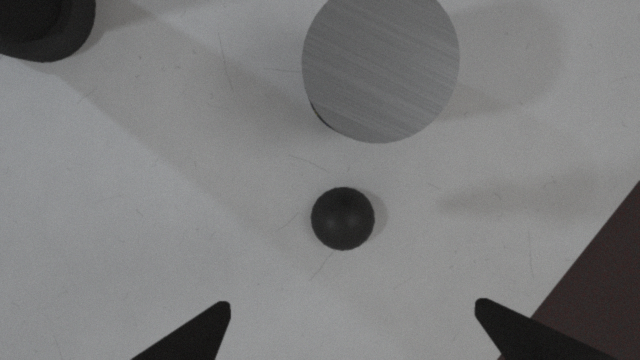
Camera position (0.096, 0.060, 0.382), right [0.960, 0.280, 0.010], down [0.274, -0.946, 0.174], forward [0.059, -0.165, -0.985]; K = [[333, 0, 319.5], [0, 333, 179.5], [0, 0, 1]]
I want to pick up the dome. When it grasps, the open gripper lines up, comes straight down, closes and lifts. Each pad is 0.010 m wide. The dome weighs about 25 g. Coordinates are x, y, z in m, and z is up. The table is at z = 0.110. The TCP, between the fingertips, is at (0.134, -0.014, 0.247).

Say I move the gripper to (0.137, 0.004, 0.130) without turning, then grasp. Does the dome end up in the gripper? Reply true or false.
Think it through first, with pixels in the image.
Open fingertips: (277, 206) and (416, 205)
Their height above the table: 0.020 m
Way in: clear.
The fingers overlap it by 0.004 m from their tips.
They meet a corner or a slope.
That's too steep for friction to hold.
Answer: false
